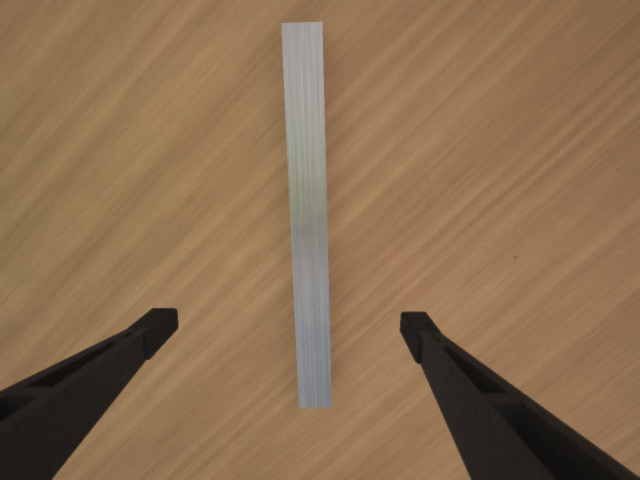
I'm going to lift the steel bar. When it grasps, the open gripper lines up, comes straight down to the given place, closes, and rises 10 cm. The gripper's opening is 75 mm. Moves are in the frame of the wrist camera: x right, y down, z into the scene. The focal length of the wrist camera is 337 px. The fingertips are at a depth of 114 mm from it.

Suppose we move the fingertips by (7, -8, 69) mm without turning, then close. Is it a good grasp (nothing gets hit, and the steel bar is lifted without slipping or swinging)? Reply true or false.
true
